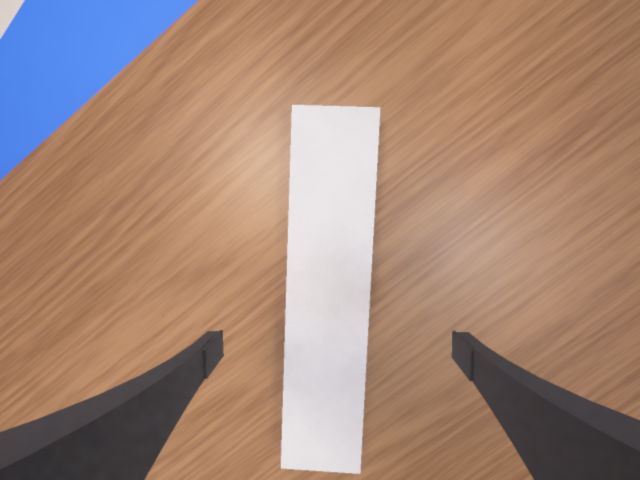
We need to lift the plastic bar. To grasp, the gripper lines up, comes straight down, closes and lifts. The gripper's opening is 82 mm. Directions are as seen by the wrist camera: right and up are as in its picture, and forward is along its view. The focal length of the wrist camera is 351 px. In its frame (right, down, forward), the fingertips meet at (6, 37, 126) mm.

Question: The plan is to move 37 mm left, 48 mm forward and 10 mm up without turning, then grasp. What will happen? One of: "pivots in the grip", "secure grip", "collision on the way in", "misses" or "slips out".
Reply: collision on the way in
